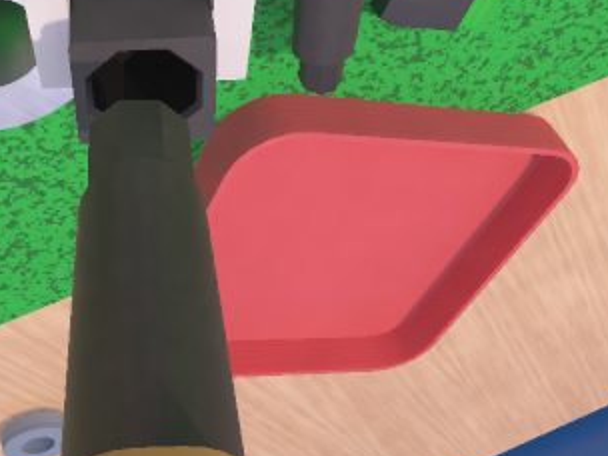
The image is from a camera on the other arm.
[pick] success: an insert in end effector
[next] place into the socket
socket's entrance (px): (145, 93)
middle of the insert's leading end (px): (138, 135)
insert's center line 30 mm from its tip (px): (149, 390)
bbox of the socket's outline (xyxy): [91, 53, 197, 130]
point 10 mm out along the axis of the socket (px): (148, 158)
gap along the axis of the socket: 7.9 mm
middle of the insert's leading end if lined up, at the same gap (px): (147, 143)
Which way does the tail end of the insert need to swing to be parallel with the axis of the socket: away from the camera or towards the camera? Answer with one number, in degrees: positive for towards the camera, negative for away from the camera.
-4
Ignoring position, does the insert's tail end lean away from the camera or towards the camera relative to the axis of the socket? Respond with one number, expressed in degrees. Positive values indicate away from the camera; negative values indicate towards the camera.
-4
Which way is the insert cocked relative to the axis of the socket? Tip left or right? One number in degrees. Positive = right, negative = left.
0
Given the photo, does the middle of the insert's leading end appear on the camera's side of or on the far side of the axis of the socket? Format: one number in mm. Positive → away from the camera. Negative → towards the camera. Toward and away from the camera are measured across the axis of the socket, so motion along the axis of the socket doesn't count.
-1.4
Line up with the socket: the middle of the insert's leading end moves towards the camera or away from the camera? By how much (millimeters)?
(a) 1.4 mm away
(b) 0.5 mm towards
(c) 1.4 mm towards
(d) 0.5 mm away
a
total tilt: 4 deg
